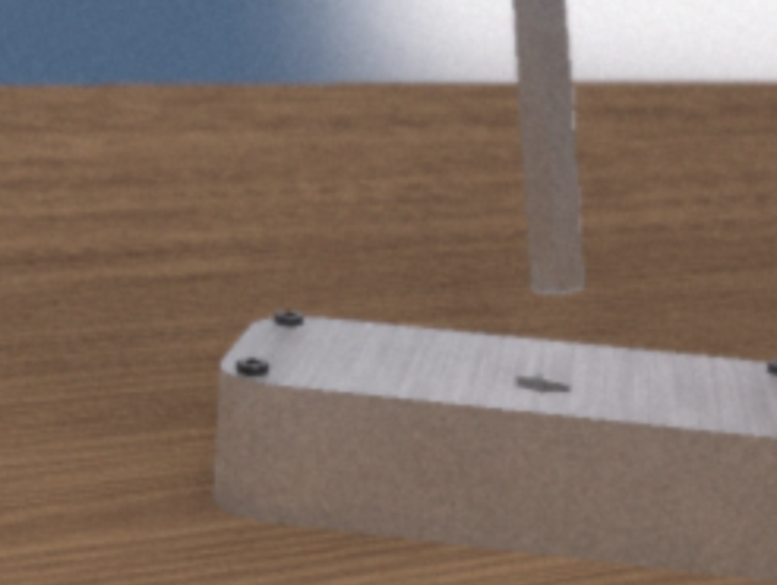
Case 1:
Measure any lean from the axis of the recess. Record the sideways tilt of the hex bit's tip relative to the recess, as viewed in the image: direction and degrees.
Right, 8°
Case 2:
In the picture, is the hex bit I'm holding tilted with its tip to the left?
No
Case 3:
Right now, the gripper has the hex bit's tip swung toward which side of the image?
Right
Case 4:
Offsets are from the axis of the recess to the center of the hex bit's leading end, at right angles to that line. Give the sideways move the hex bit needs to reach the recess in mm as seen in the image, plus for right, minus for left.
-1.0 mm
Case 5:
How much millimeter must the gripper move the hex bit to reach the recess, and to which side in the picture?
1.0 mm to the left
